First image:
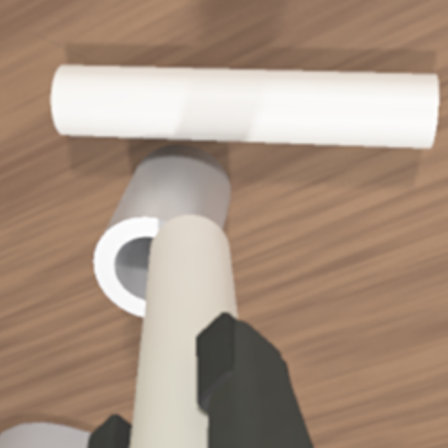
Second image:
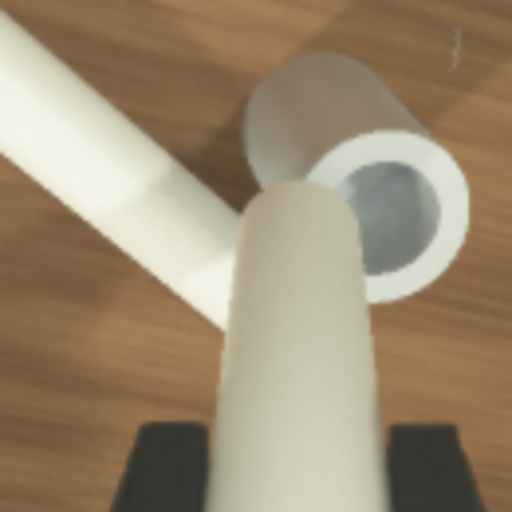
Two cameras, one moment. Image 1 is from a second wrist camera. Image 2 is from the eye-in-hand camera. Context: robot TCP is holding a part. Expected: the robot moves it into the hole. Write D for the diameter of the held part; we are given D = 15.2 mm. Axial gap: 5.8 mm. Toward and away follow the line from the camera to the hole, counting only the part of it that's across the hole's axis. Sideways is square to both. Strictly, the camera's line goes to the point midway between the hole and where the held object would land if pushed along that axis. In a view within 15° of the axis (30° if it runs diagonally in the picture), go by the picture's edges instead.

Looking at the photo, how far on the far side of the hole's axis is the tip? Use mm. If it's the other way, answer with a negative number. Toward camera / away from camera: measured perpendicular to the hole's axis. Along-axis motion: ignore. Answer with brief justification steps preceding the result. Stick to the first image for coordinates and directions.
The first image: tip at (190, 252), hole at (151, 269)
The second image: tip at (298, 238), hole at (381, 219)
Let g be the gap along the axis, d the offset away from the first image's camera, and s the offset to the right in the first image
s ≈ 6.1 mm
In the first image it looks -5.9 mm out along the axis: 0.55 g + 0.83 d - 0.03 s = -5.9
In the second image it looks -9.7 mm across the axis (right is positive): 0.99 d + 0.14 s = -9.7
Solving: g = 5.7 mm, d = -10.7 mm
Answer: -10.7
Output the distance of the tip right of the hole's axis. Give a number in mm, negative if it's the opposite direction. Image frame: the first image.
6.1
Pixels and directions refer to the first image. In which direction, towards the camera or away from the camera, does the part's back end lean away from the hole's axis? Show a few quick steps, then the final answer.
Tip at (190, 252)
50 mm back along its center line: (191, 390)
If it were straight, that would be at (134, 426)
The difference has a component of 47.2 px towards the camera
At about 5.34 px/mm, that's 47.2 / 5.34 = 8.8 mm
Its back end leans asin(8.8 / 50) = 10° that way, so its tip points away from the camera
Answer: Towards
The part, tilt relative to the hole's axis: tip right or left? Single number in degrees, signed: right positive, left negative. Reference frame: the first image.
-6
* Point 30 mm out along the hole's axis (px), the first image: (117, 358)
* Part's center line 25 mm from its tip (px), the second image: (298, 326)
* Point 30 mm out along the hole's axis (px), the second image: (453, 322)
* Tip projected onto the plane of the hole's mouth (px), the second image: (289, 220)
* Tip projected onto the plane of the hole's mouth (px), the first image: (194, 237)
